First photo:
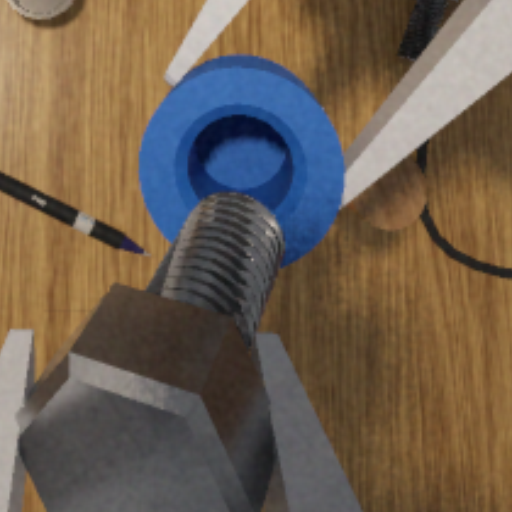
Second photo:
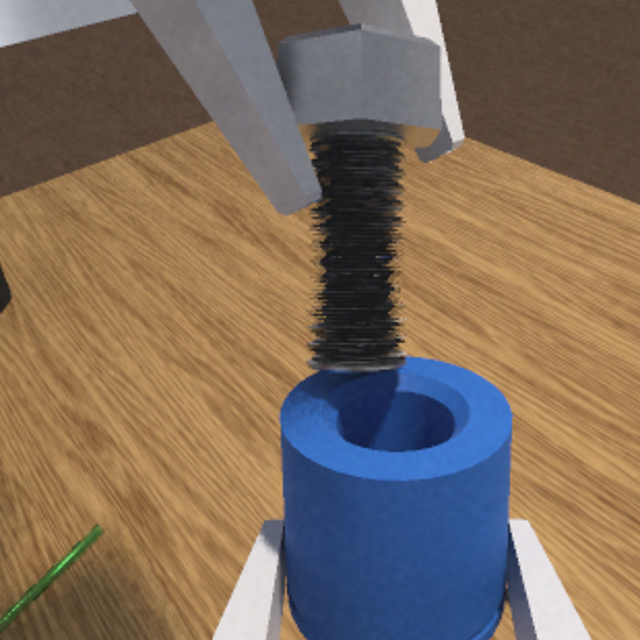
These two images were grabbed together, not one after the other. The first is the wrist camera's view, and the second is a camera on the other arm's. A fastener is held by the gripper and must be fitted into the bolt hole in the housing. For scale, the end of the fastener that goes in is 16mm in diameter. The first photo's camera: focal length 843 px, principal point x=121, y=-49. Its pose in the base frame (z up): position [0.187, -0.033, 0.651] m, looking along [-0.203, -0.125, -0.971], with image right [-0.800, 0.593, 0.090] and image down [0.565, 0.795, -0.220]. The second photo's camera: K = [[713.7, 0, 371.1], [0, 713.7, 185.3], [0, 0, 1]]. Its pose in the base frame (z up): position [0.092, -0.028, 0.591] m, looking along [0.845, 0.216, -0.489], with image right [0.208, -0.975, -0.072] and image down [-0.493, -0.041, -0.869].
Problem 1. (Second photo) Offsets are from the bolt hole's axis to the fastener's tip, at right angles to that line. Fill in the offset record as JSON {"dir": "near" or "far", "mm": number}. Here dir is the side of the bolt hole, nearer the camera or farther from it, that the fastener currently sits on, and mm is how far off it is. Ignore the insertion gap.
{"dir": "far", "mm": 7.6}

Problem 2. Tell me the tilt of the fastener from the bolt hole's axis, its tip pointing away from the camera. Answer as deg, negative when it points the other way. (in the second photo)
-20

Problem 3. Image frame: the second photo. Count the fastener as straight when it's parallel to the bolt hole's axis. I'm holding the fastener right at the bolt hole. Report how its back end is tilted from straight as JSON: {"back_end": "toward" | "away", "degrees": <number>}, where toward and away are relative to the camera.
{"back_end": "away", "degrees": 20}

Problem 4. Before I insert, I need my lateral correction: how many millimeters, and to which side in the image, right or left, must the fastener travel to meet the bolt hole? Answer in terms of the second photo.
5.8 mm, right

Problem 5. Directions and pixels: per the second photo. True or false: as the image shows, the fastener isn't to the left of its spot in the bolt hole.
False
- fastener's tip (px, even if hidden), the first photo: x=236, y=234
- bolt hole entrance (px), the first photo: x=239, y=170
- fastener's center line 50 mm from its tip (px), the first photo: x=121, y=480
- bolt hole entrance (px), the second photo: x=395, y=408
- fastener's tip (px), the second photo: x=356, y=366
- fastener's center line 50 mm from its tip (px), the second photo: x=358, y=52
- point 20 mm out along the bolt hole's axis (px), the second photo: x=395, y=277
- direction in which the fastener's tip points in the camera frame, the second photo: [0.00, 0.99, -0.13]
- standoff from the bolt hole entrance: 2.7 mm
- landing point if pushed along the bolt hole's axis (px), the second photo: x=356, y=382
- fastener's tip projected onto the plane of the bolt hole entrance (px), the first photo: x=236, y=229

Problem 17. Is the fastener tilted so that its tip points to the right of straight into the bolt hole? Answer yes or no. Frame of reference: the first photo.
yes

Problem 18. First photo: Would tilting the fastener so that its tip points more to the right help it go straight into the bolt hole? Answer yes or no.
no
